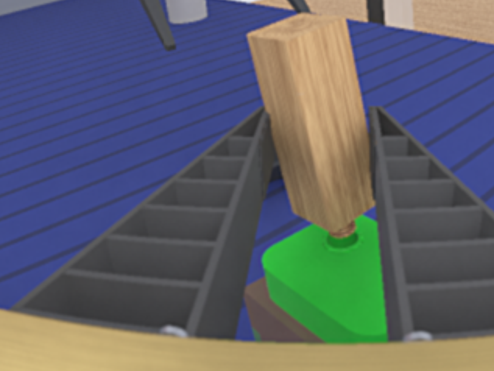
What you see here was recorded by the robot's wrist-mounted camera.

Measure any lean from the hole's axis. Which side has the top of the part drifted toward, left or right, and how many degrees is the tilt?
Left, 6°

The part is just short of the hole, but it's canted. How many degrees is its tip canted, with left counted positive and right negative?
-6°

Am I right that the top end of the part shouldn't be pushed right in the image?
No

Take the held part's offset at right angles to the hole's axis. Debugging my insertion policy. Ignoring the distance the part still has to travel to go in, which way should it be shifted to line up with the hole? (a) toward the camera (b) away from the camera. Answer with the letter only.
a
